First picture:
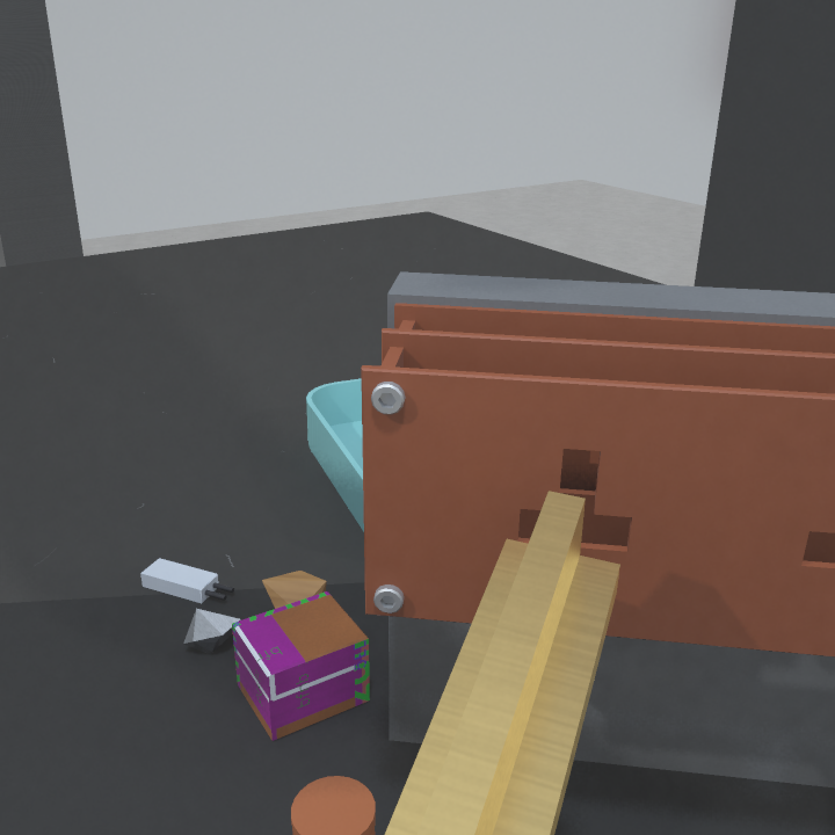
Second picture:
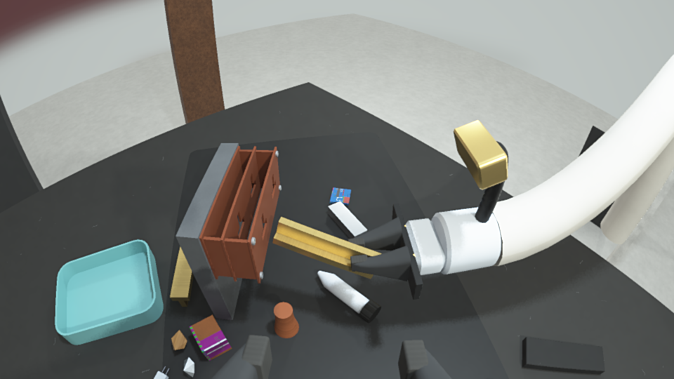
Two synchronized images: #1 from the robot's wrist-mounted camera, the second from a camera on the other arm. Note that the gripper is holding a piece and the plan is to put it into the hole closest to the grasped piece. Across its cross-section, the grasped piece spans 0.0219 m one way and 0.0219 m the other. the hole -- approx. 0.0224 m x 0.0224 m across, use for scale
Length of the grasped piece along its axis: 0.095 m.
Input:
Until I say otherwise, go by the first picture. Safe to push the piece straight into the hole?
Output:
No. Swing the piece's tail end 14° right and 11° closer to the camera, pivoting on its tip. Shift the piece 3 mm right. Then guide it straight in.
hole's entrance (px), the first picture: x=577, y=499
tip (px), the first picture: x=563, y=538
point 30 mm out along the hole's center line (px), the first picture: x=581, y=587
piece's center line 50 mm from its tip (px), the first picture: x=484, y=770
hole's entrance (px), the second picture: x=263, y=223
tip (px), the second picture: x=278, y=227
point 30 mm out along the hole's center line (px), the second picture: x=295, y=225
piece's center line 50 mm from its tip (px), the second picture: x=330, y=246
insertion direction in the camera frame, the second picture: [-1.00, -0.04, -0.01]
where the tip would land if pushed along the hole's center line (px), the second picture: x=263, y=226
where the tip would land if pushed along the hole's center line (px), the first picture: x=562, y=500
